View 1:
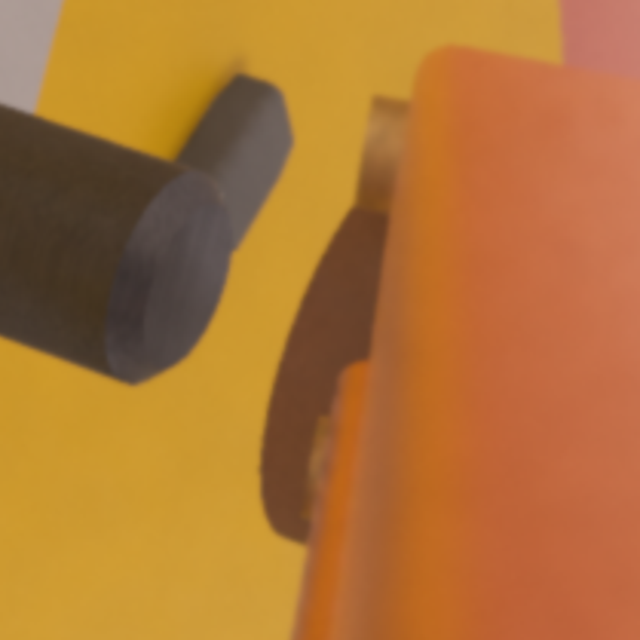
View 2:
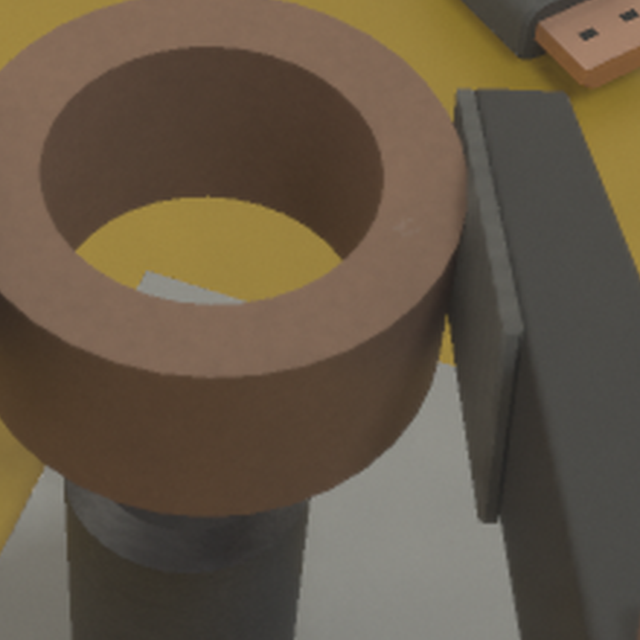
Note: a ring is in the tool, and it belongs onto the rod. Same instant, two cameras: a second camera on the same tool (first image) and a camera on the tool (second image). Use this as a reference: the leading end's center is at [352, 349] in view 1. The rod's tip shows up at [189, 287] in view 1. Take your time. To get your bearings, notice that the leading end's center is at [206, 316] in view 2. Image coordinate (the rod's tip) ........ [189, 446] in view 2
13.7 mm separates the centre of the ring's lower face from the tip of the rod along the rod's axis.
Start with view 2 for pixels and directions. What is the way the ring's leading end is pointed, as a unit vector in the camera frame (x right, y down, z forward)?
[-0.05, 0.66, 0.75]

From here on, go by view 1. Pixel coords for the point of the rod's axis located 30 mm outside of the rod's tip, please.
[550, 416]

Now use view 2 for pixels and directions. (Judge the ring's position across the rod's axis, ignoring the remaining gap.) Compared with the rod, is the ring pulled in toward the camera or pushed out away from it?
Pushed out

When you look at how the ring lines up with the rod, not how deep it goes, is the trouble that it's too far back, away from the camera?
Yes

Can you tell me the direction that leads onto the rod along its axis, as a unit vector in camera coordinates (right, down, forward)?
[-0.05, 0.66, 0.75]

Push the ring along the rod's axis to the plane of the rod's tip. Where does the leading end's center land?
[201, 437]

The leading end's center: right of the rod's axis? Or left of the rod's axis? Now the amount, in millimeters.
right, 0.8 mm

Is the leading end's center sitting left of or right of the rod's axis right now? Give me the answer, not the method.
right

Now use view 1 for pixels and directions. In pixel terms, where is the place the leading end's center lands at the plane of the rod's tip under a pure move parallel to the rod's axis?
[194, 292]

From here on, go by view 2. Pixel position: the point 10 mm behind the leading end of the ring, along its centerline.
[210, 216]

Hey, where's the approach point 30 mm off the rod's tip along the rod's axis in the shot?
[199, 155]

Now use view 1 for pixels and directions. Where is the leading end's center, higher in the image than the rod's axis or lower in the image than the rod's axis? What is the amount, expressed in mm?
lower, 0.3 mm
